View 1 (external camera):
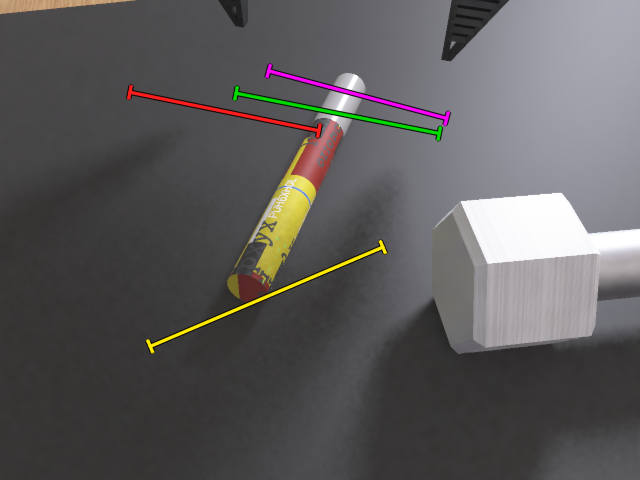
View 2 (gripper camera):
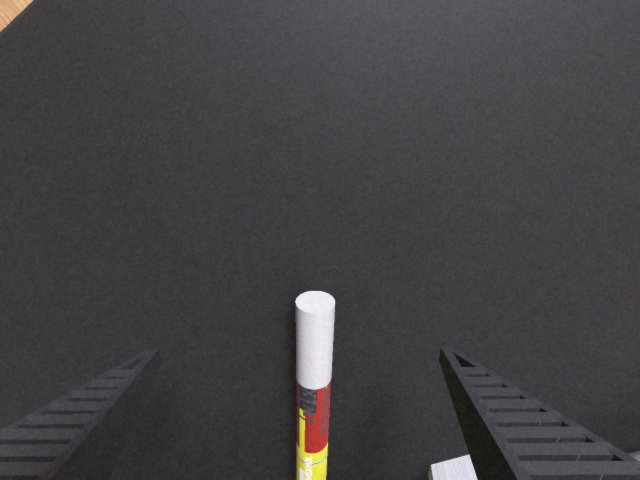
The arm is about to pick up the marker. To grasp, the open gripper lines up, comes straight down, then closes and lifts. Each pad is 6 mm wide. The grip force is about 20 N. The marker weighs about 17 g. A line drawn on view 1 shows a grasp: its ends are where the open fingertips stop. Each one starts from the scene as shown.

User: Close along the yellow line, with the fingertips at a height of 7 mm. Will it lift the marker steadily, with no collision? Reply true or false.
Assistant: false

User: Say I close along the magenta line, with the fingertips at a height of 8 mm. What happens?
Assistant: It's held firmly, and lifts cleanly.

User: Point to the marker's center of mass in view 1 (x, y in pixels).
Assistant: [307, 171]
